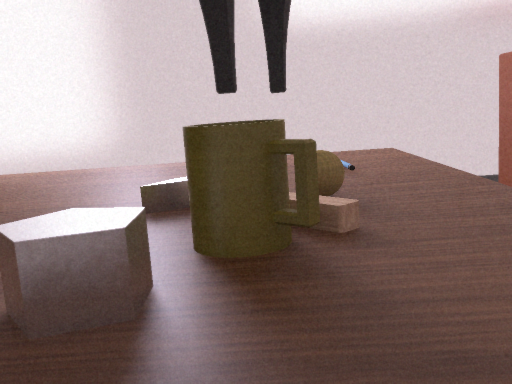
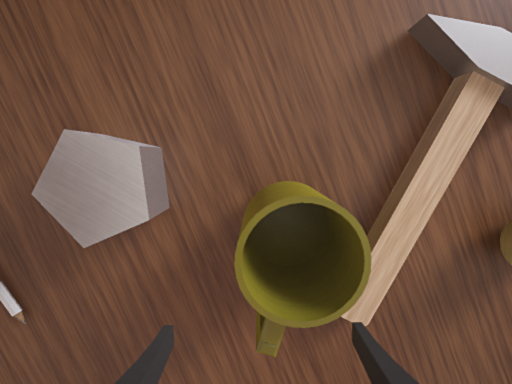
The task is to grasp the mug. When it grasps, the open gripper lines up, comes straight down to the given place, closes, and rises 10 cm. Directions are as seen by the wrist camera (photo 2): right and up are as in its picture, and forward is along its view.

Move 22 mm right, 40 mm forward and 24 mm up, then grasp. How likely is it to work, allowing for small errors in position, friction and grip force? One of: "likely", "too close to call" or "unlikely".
likely

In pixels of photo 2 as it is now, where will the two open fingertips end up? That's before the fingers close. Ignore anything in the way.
(229, 263) and (368, 260)

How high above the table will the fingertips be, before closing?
61 mm
